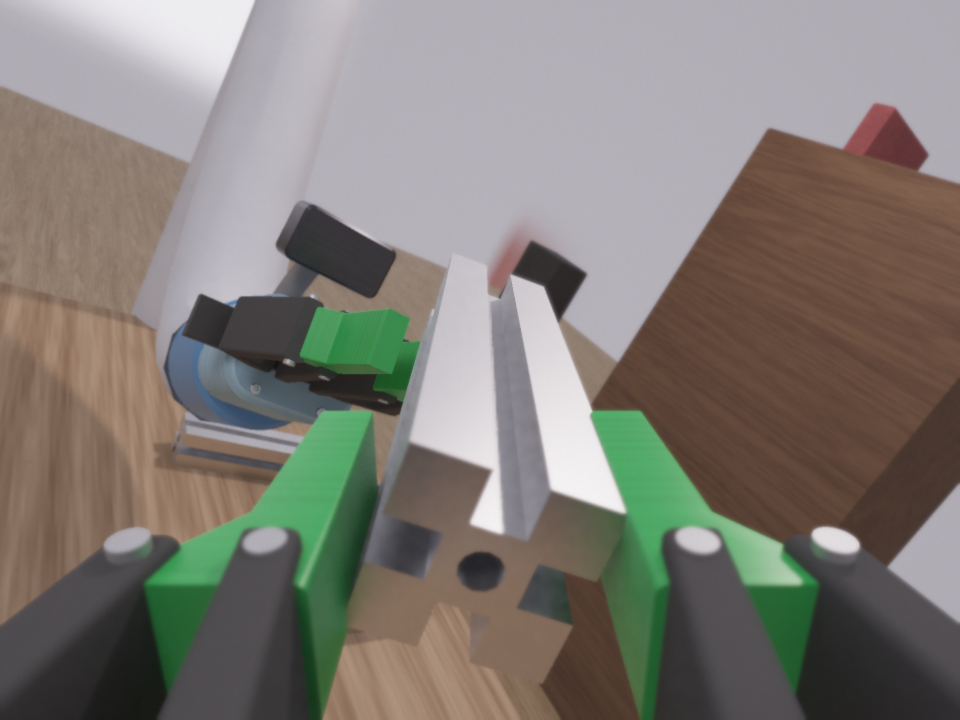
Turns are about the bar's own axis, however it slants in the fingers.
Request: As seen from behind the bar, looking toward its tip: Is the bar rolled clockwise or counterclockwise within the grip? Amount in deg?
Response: clockwise, 21°
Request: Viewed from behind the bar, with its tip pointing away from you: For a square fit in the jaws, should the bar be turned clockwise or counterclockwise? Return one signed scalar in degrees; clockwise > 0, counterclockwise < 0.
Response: -21
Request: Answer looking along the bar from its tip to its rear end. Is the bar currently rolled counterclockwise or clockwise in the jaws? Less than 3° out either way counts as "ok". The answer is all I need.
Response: counterclockwise
